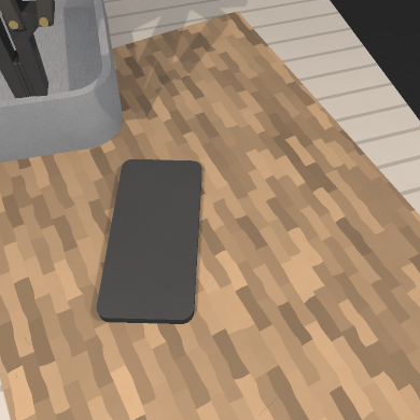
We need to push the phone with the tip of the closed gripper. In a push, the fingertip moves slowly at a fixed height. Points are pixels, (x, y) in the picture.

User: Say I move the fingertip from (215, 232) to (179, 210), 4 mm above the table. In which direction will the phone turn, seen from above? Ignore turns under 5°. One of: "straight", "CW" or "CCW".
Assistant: CCW
